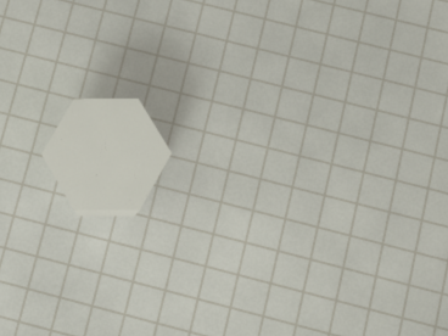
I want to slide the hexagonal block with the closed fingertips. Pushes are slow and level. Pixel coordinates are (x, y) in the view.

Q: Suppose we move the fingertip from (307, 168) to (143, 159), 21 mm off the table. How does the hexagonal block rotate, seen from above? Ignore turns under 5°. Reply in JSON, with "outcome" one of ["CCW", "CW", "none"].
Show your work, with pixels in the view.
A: In the view, it goes mostly left.
The center of mass is at (106, 161). Projected to the push's height, it's at (106, 156).
The push's line passes through the center of mass.
Pushing left, through the center of mass, slides it with almost no turn.
Answer: {"outcome": "none"}
